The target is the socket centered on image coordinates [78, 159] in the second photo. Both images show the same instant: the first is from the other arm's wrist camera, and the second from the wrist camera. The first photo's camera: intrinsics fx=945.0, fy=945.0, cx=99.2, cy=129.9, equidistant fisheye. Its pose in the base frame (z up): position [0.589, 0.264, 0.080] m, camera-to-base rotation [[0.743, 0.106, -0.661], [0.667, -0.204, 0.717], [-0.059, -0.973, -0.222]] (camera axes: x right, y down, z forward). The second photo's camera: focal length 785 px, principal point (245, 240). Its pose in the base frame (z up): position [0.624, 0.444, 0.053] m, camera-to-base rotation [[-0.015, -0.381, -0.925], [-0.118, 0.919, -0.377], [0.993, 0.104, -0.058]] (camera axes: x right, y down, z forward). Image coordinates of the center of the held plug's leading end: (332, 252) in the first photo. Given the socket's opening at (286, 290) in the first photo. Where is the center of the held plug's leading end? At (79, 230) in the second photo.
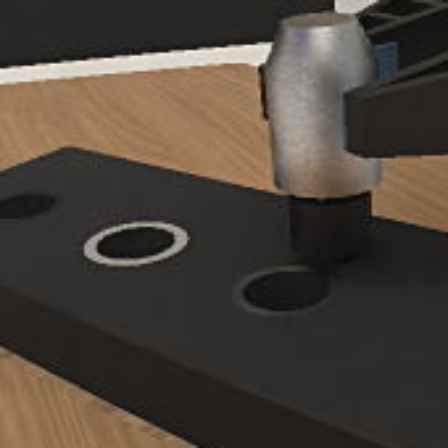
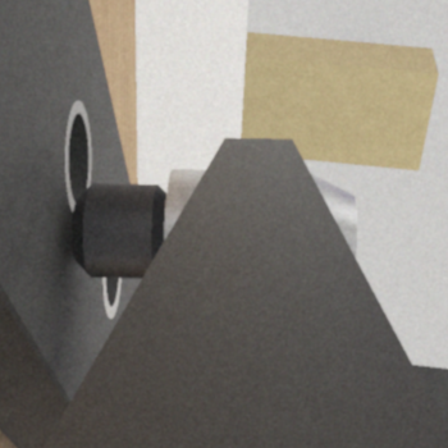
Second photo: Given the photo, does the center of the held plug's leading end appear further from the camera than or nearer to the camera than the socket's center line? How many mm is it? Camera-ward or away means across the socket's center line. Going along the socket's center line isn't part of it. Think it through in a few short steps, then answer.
The second photo: tip at (79, 230), socket at (78, 159)
The first photo: tip at (332, 252), socket at (286, 290)
Let g be the gap along the axis, d the offset away from the second photo's camera, and s the offset downward in the second photo
s ≈ 10.9 mm
In the second photo it looks 0.0 mm out along the axis: 0.98 g + 0.22 d - 0.01 s = 0.0
In the first photo it looks 8.5 mm across the axis (right is positive): -0.99 d + 0.13 s = 8.5
Solving: g = 1.7 mm, d = -7.2 mm
Answer: 7.2 mm nearer
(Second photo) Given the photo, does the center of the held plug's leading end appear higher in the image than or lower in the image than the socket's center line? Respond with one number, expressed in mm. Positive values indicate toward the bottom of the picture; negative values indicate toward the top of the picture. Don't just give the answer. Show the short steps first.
Tip at (79, 230), socket at (78, 159)
Gap along the axis ≈ 1.8 mm
Pushed straight in, it lands at (67, 229)
Its miss has a component of 70.4 px toward the bottom of the picture
Scale that way ≈ 6.46 px/mm
Offset = 70.4 / 6.46 = 10.9 mm
Answer: +10.9
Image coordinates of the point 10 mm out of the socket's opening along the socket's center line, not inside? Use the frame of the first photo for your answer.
(282, 235)
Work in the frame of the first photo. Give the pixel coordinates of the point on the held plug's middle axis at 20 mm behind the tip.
(326, 143)
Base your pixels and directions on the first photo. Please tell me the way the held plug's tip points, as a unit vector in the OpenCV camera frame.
[0.13, 0.95, 0.28]
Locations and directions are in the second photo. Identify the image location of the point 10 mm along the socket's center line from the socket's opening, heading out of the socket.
(141, 160)
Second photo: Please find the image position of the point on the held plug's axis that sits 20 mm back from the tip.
(211, 232)
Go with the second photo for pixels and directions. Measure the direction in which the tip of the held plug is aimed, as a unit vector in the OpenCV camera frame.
[-1.00, -0.02, 0.01]
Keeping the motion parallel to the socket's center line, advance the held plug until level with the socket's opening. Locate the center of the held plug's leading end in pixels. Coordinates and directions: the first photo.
(332, 261)
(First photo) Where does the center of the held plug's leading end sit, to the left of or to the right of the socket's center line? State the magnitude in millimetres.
8.2 mm right
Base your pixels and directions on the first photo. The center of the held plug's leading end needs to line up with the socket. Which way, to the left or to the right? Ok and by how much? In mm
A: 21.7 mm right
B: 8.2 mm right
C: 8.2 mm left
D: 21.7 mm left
C
